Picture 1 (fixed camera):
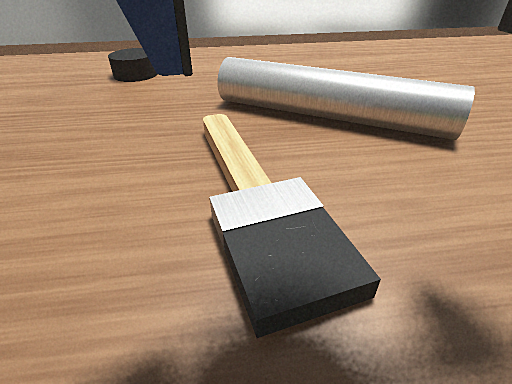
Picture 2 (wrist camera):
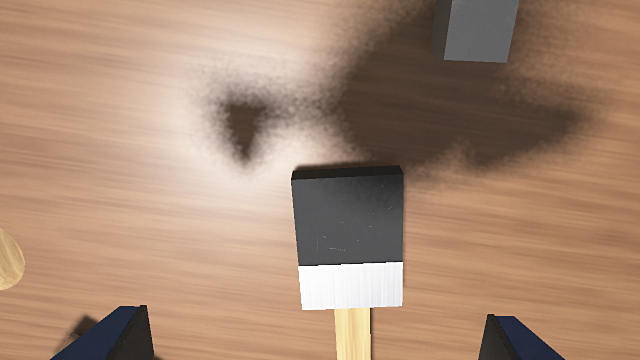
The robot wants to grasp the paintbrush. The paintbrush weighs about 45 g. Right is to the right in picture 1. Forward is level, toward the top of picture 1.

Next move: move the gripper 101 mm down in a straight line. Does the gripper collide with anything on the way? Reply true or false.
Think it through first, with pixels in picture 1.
Path of the gripper's tip: (373, 48) to (325, 287)
Height above the table: 92 mm to -8 mm
After 93 mm, a finger hits the table at (219, 320).
Answer: true
